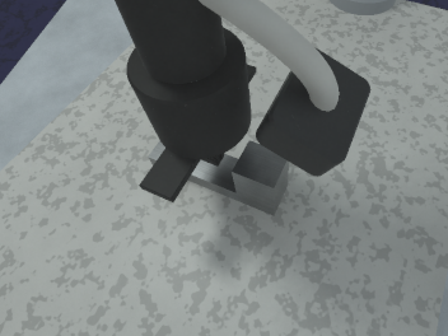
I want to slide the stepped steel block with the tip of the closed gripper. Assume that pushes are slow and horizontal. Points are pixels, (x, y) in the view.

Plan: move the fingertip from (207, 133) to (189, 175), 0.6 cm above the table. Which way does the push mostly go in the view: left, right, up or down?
down

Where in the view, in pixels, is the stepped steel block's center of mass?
(233, 172)

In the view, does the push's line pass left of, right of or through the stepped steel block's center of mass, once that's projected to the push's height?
Left of it

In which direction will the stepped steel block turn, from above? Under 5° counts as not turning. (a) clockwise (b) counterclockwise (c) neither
b
